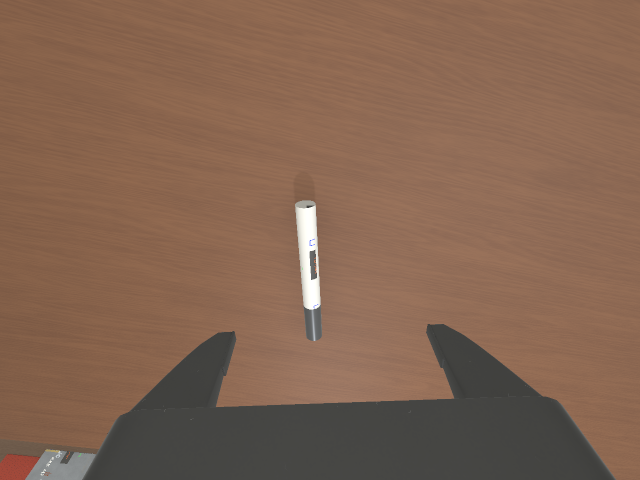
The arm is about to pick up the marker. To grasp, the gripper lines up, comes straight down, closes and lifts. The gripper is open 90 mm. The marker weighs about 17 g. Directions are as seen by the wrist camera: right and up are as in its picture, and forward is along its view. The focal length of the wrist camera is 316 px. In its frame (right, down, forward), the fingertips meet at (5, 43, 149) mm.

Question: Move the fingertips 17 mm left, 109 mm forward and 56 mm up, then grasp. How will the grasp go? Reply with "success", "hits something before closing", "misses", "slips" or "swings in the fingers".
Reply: success
